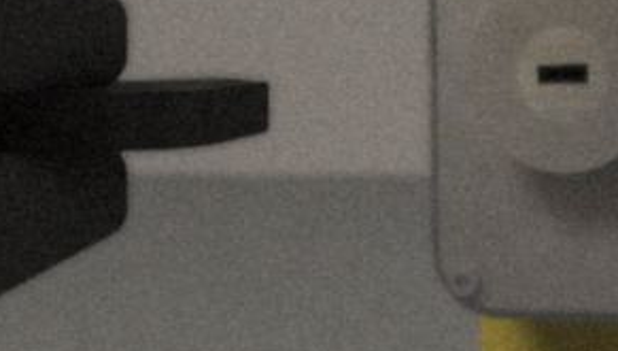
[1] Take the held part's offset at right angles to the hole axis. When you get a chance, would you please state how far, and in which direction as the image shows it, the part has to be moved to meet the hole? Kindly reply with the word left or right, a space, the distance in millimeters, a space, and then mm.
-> right 10.2 mm
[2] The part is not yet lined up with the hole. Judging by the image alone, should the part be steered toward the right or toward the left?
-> Toward the right
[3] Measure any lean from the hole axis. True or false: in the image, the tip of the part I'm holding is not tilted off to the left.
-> False
